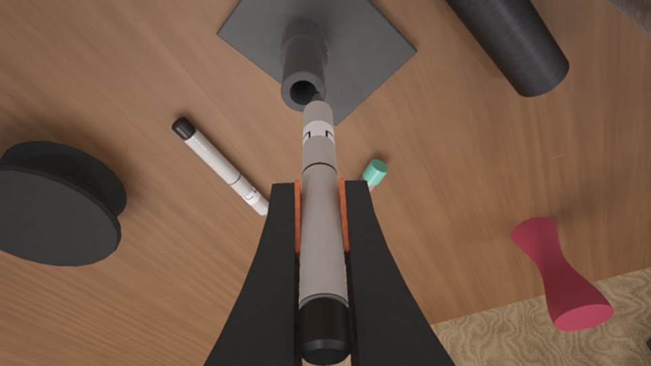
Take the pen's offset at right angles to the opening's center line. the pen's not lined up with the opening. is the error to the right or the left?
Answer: to the right
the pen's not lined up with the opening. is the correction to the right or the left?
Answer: to the left
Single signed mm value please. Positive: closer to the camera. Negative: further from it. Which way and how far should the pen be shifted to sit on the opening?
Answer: -1.3
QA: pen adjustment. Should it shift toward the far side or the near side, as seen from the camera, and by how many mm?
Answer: Far side, 1.3 mm
